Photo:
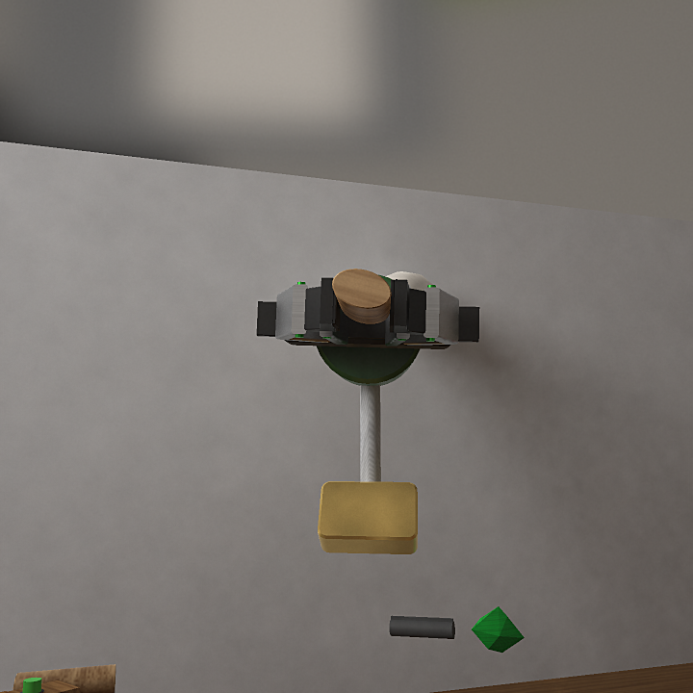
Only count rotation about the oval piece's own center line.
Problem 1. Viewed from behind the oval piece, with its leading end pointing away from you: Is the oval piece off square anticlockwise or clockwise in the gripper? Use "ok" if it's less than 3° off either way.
anticlockwise
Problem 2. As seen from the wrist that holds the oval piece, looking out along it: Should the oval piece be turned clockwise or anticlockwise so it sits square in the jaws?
clockwise
